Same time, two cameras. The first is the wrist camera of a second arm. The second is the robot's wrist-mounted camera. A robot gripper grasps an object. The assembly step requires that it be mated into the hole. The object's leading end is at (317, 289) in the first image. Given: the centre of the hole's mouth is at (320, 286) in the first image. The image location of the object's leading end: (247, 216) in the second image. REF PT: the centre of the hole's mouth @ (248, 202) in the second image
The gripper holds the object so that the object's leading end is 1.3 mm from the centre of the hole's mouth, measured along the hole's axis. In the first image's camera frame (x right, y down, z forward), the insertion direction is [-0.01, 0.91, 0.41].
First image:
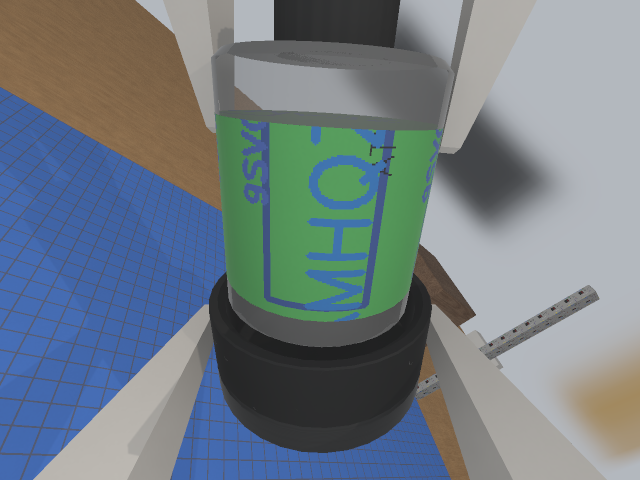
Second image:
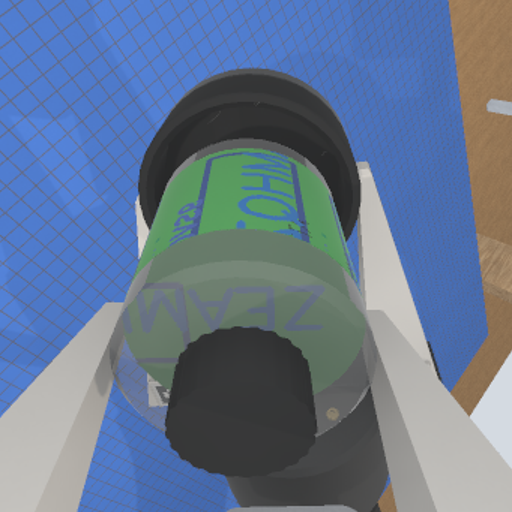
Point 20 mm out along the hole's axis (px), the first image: (321, 226)
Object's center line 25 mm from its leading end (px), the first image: (322, 211)
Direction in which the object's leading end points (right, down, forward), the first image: [-0.06, 0.91, 0.41]
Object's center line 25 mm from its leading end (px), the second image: (246, 265)
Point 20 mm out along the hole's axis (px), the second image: (243, 238)
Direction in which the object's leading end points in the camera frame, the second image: [0.01, -0.50, 0.87]
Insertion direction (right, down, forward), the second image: [0.06, -0.49, 0.87]
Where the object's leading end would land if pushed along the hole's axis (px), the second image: (247, 214)
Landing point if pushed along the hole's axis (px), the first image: (317, 293)

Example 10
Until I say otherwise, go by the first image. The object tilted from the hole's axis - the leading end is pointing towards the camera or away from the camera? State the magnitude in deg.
1 degree away

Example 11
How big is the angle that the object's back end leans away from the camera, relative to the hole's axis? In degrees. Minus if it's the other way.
-1

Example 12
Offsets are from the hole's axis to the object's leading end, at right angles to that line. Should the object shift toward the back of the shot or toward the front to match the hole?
Toward the back

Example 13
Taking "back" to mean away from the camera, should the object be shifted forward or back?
back

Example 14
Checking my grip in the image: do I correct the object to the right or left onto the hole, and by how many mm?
Right, 0.8 mm

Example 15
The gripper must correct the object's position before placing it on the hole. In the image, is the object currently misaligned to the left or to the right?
To the left

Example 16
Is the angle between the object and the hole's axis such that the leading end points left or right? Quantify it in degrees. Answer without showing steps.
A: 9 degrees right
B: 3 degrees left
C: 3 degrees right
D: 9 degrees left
B

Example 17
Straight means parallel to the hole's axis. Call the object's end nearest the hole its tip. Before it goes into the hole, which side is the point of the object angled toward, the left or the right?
It's angled toward the left.

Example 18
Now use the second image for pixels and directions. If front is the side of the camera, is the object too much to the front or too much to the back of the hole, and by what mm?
Too much to the back, 4.1 mm.

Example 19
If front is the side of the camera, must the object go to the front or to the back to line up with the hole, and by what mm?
To the front, 4.1 mm.
